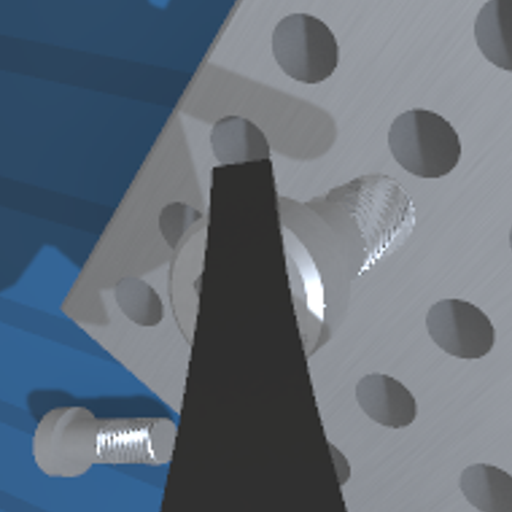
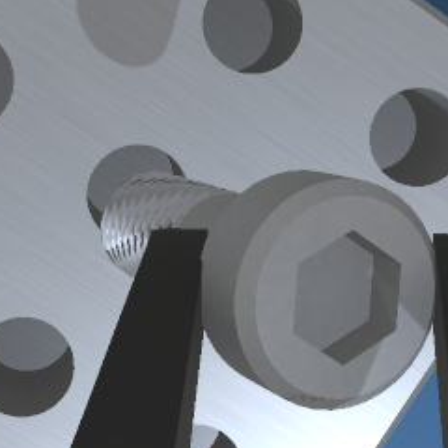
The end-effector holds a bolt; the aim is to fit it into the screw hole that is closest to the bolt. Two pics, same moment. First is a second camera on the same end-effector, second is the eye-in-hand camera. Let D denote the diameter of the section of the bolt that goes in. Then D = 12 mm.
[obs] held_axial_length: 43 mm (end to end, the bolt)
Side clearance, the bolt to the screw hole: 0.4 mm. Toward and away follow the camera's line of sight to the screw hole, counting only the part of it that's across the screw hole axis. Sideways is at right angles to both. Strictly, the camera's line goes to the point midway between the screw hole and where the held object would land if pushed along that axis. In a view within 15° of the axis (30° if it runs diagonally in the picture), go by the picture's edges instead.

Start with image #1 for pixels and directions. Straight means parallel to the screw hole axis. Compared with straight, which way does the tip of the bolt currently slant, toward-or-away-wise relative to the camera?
Away from the camera

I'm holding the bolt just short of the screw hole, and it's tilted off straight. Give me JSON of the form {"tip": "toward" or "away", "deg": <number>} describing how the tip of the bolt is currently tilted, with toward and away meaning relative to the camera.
{"tip": "away", "deg": 15.3}

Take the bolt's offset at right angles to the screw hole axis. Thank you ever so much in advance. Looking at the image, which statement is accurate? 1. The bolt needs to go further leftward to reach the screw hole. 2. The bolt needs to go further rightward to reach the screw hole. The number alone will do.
1

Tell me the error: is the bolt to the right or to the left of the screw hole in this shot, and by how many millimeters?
To the right, 1 millimeter

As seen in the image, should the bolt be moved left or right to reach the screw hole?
Left
